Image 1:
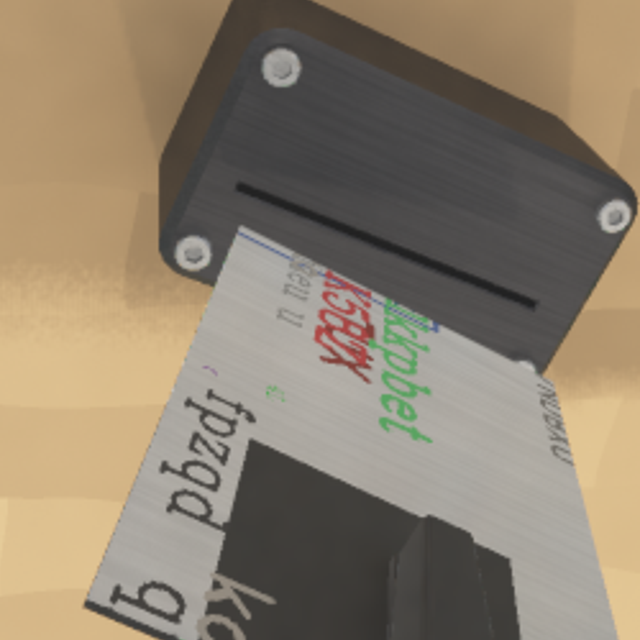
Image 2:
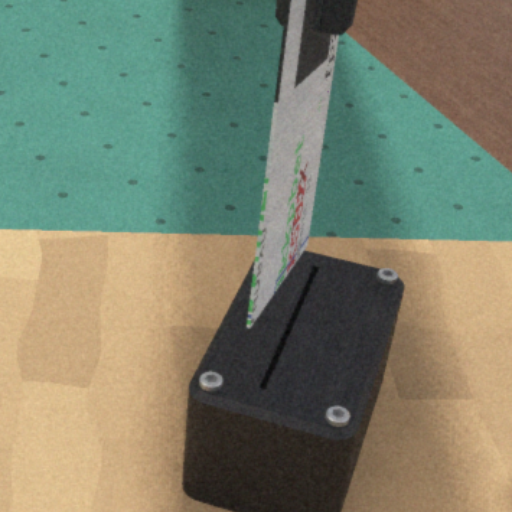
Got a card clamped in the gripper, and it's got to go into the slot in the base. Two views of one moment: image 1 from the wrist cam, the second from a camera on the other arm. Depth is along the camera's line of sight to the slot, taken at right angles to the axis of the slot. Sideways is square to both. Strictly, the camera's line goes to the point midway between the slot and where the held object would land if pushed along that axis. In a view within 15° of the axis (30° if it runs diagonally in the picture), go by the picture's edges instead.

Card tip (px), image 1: [399, 307]
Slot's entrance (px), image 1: [394, 249]
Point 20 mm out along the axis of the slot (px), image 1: [419, 306]
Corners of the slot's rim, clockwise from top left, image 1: [245, 185], [533, 301], [529, 307], [241, 193]
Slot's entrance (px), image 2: [291, 322]
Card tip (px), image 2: [279, 284]
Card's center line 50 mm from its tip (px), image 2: [306, 90]
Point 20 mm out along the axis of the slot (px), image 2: [300, 260]
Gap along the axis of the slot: 11.7 mm
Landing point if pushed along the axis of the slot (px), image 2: [274, 319]
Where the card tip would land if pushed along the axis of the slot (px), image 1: [385, 274]

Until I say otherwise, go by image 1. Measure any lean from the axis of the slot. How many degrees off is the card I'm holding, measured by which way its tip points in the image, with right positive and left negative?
9.2°

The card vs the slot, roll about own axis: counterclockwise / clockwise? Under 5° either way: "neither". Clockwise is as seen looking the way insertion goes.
neither

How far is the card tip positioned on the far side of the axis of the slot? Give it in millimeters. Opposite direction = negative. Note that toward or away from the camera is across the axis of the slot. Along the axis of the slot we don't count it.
3.5

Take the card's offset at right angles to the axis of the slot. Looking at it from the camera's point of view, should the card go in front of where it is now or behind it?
front

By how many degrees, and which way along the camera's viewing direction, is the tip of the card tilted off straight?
7.2° away from the camera

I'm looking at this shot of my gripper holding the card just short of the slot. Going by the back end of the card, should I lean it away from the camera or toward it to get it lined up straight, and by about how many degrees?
Away from the camera, 7.2°

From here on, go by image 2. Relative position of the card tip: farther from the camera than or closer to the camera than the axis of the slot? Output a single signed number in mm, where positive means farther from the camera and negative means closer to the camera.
0.1
